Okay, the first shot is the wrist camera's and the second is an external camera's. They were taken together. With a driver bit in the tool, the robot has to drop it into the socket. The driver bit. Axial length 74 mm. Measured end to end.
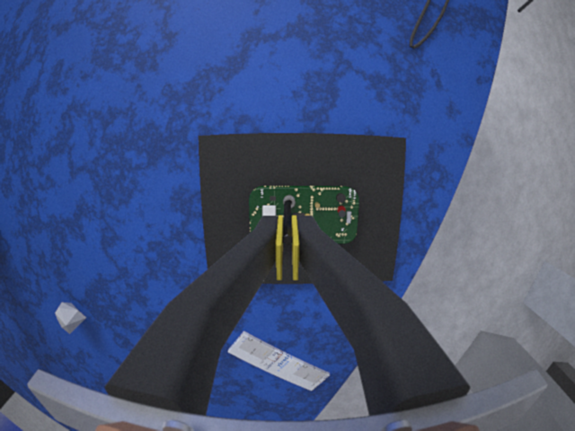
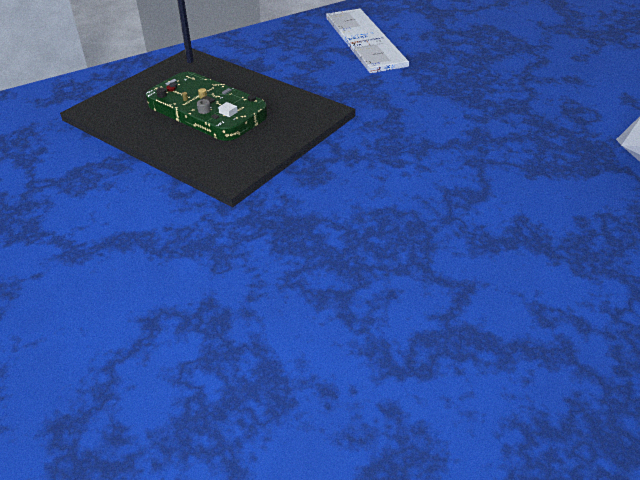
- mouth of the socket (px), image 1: (289, 202)
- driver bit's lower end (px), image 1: (287, 203)
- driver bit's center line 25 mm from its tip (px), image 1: (287, 212)
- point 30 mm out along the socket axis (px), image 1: (289, 211)
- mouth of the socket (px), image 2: (203, 102)
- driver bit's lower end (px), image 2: (190, 61)
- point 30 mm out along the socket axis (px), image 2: (197, 65)
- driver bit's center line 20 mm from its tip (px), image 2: (186, 34)
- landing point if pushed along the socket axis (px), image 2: (197, 106)
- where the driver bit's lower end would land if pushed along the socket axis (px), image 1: (287, 193)

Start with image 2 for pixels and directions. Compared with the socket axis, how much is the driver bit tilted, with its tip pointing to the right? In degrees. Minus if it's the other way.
0

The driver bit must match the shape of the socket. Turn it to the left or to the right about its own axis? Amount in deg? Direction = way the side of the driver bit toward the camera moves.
Can't tell exactly from this view: somewhere between 25 deg left and 12 deg right. A closer look or another angle would help.

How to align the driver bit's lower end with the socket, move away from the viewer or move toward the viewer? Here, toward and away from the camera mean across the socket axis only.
away

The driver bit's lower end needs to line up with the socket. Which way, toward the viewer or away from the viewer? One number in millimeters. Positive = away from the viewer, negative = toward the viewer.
5.9

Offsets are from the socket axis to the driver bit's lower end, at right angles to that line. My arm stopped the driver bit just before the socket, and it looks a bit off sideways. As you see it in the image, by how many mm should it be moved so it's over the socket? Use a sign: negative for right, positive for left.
-4.7 mm

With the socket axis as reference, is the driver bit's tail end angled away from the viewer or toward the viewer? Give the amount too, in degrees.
0 deg
